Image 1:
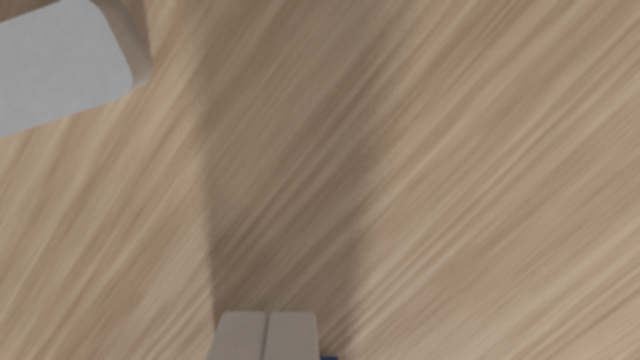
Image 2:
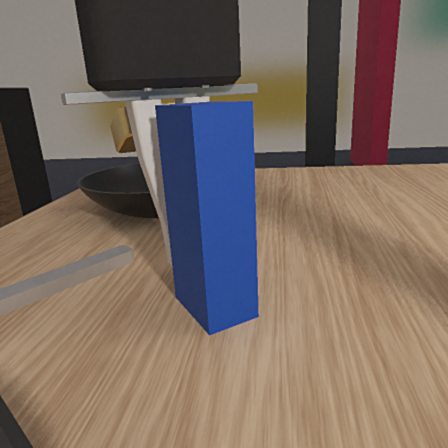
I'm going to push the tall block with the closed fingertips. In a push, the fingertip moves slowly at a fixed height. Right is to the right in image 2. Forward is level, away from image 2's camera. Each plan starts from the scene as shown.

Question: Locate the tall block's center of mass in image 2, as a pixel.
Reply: (208, 214)

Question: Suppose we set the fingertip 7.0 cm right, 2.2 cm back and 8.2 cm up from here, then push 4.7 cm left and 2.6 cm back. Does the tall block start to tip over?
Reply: Yes

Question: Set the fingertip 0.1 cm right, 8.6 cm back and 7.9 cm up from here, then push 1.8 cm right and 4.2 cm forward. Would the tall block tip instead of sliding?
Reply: Yes.

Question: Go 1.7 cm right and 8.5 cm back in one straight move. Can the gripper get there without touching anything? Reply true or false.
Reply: false

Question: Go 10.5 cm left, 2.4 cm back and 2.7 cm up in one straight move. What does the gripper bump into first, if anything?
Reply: Nothing
